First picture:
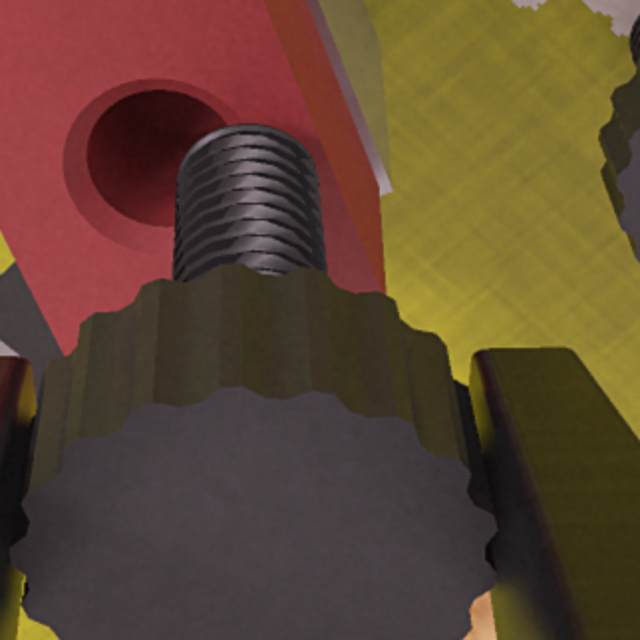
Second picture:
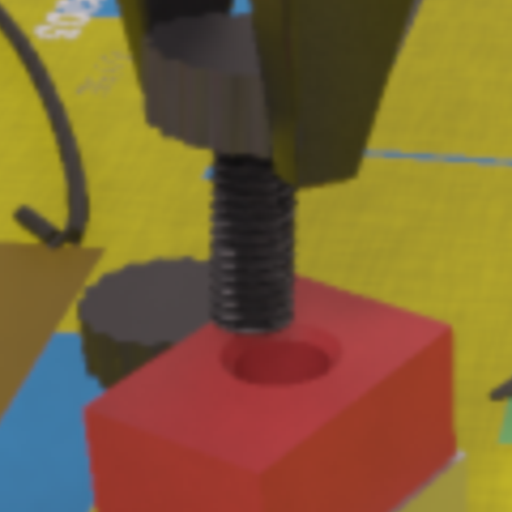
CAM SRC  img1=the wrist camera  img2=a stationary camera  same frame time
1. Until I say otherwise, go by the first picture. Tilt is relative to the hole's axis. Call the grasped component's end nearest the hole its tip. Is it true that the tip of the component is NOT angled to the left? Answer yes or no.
no

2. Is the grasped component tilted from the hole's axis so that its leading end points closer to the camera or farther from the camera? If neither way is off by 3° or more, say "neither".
closer

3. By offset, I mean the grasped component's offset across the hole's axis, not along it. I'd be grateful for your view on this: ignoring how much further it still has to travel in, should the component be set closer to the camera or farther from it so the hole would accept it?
farther

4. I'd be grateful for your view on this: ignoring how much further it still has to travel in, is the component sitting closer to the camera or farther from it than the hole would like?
closer
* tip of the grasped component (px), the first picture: (247, 179)
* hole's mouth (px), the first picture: (160, 169)
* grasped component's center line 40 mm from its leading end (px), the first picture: (254, 567)
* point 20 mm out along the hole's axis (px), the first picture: (131, 295)
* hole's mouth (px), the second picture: (281, 354)
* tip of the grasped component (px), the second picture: (251, 319)
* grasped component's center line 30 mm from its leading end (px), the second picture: (255, 115)
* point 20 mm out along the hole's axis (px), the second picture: (272, 226)
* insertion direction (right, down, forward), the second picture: [-0.07, 0.85, 0.52]
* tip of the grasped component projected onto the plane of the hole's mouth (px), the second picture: (252, 332)
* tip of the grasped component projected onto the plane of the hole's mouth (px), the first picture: (249, 168)

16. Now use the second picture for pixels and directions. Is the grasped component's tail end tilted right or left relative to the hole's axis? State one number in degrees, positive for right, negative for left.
+5

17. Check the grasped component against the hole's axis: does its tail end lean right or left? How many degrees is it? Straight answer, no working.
right, 5°
